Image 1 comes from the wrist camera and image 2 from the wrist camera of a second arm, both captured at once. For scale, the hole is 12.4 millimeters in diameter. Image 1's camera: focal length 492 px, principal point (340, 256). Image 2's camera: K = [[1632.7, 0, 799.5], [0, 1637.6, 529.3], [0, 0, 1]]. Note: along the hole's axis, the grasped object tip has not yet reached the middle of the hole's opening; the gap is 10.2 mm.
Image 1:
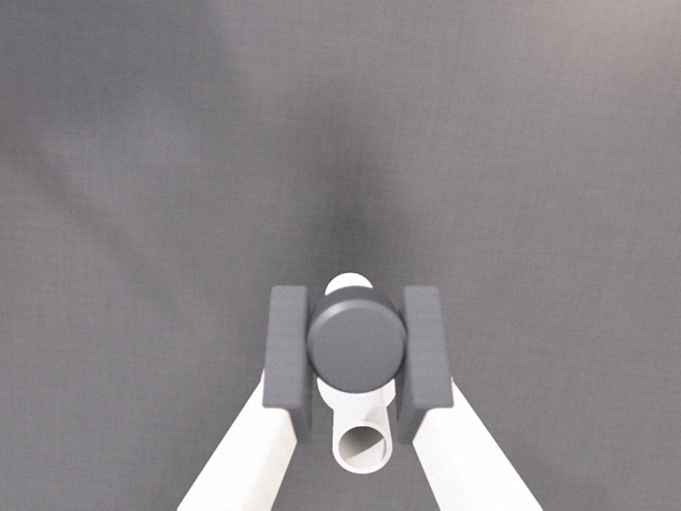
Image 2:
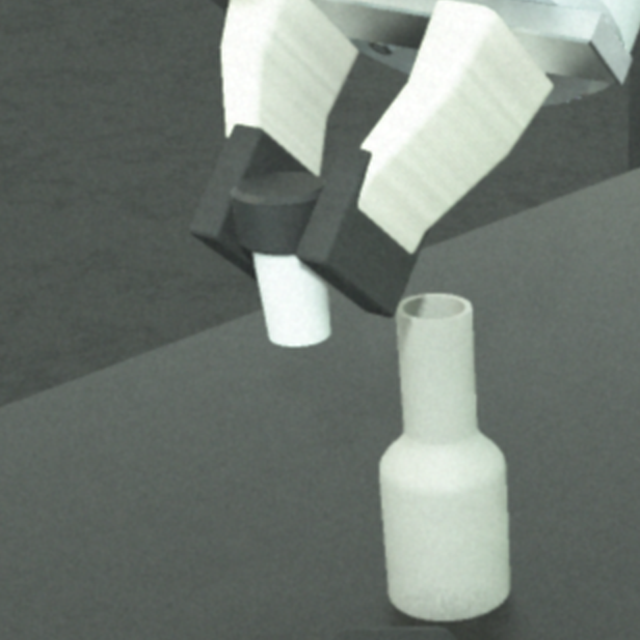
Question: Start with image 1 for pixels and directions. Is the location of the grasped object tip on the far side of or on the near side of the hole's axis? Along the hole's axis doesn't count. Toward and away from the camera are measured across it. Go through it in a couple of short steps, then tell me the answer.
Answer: Image 1: tip at (349, 297), hole at (362, 447)
Image 2: tip at (300, 334), hole at (433, 307)
Let g be the gap along the axis, d the offset away from image 1's camera, and s the offset to the right in image 1
s ≈ -0.8 mm
In image 1 it looks -29.8 mm out along the axis: 0.57 g + 0.82 d = -29.8
In image 2 it looks -4.1 mm out along the axis: 0.93 g + 0.31 d + 0.2 s = -4.1
Solving: g = 10.3 mm, d = -43.5 mm
So: Near side
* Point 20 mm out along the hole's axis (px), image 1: (366, 505)
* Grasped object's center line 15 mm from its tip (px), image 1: (353, 322)
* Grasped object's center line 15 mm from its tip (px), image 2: (289, 252)
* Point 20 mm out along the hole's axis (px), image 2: (428, 211)
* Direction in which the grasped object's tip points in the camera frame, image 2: [-0.03, 0.88, 0.48]
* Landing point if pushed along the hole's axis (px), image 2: (305, 387)
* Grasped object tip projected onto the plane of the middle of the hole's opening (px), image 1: (349, 283)
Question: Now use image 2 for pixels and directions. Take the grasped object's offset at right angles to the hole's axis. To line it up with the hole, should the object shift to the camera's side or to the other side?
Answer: the other side
